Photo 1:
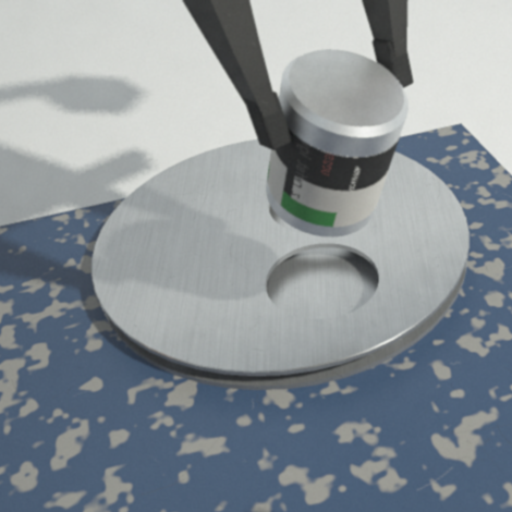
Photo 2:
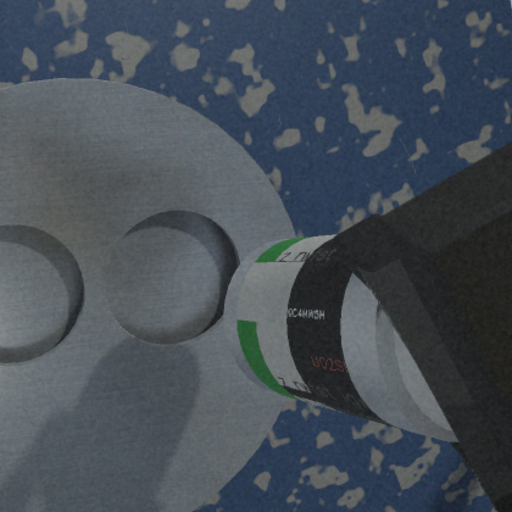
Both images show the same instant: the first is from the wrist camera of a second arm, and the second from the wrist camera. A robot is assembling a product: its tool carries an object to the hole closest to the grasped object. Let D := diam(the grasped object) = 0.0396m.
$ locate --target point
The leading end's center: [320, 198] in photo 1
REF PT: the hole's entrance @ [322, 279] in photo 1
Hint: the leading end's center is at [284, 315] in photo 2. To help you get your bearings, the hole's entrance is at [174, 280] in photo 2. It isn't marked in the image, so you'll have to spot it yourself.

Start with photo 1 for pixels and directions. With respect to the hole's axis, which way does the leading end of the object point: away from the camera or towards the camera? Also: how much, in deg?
Away, 12 degrees
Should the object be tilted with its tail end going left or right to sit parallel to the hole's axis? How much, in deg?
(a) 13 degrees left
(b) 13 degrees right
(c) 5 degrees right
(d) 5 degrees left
a
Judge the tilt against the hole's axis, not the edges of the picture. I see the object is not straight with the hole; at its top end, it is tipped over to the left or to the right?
It is tipped to the right.
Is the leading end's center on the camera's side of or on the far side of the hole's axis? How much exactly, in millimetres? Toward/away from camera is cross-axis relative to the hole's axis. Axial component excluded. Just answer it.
Camera's side, 13 mm
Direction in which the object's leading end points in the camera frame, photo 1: [-0.26, 0.55, 0.79]
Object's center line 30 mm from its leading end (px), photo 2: [380, 324]
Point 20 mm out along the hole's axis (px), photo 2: [196, 297]
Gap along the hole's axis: 50 mm
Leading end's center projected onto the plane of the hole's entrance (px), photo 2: [208, 267]
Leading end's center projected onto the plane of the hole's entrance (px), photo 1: [331, 298]
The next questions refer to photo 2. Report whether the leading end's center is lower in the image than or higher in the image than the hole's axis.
Higher
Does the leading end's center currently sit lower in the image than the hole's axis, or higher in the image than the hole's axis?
Higher
